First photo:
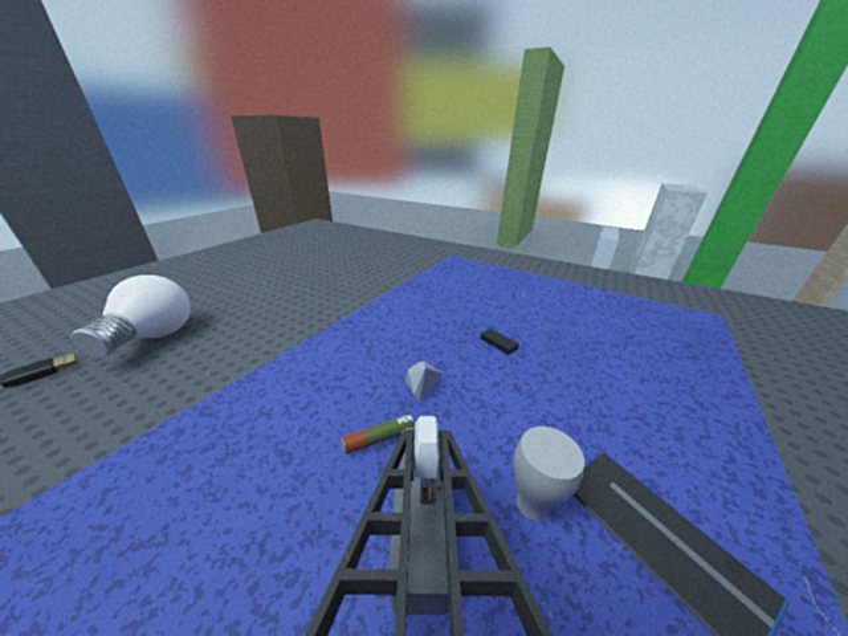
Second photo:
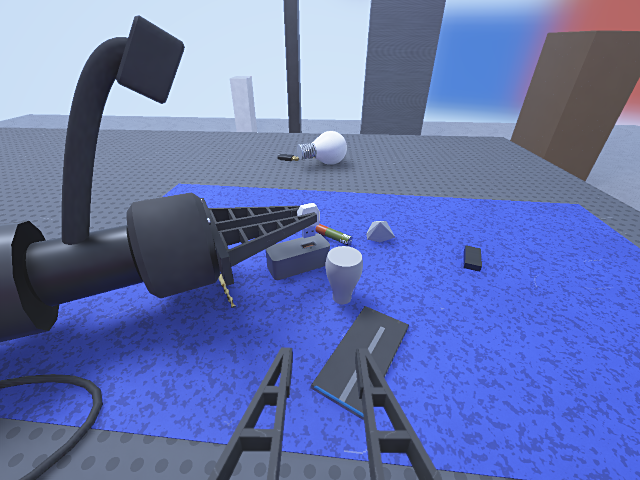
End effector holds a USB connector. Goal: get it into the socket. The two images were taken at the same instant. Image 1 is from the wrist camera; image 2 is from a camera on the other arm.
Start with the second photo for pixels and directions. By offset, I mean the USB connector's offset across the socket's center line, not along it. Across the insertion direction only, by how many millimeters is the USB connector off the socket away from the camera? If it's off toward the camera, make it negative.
+1.6 mm
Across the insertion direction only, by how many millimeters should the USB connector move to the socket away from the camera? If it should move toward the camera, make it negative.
-1.6 mm
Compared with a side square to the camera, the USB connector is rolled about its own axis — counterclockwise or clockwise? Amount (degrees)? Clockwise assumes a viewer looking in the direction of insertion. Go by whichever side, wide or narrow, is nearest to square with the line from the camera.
Hard to tell from this view: somewhere between 18° counterclockwise and 51° counterclockwise. A closer look or another angle would help.
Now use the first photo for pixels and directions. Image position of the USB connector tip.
(425, 474)
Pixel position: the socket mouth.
(428, 488)
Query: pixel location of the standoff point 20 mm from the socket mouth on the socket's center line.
(429, 462)
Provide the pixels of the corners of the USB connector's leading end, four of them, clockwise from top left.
(420, 462), (430, 463), (430, 487), (420, 487)
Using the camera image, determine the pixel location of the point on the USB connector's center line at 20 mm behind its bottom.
(426, 447)
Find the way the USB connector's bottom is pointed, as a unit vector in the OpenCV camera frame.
[-0.02, 0.85, 0.52]
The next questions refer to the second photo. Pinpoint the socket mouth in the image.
(308, 245)
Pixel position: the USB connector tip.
(308, 235)
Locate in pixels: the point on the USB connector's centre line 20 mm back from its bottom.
(308, 217)
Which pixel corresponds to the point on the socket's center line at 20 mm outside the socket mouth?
(308, 226)
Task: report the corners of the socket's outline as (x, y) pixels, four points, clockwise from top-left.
(301, 245), (313, 242), (315, 244), (303, 248)
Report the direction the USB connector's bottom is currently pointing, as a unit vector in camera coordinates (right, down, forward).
[-0.01, 0.84, 0.55]
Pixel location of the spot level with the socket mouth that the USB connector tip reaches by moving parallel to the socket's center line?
(308, 244)
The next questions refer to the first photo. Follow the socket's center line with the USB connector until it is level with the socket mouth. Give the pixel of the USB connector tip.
(425, 486)
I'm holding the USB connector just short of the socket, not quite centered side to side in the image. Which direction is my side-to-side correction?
Rightward.
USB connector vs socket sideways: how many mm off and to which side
1.3 mm, left
